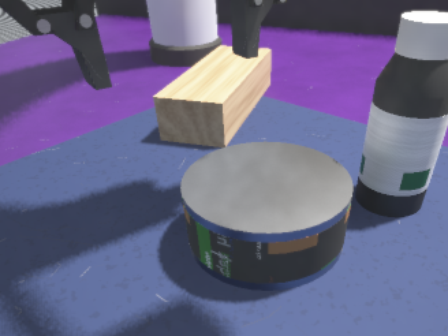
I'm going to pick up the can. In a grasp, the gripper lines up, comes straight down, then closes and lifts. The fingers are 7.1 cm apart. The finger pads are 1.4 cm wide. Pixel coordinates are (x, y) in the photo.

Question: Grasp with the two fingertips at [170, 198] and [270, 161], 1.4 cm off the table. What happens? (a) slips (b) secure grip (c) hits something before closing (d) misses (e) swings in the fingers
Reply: a
